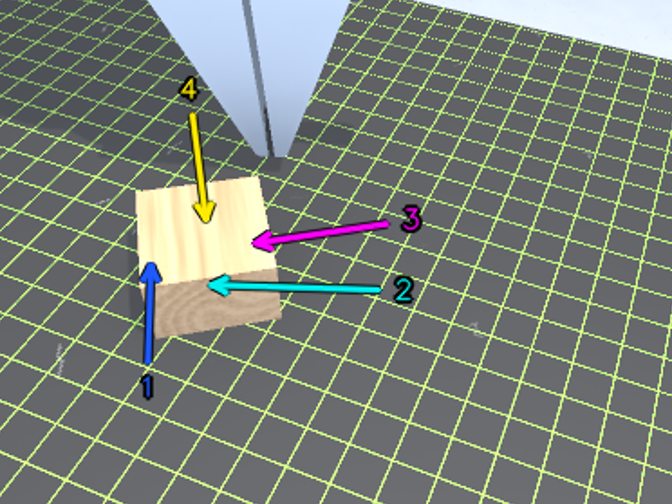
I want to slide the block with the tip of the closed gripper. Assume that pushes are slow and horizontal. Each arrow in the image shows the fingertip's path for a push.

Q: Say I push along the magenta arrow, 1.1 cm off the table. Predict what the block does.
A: It slides along with almost no turn.
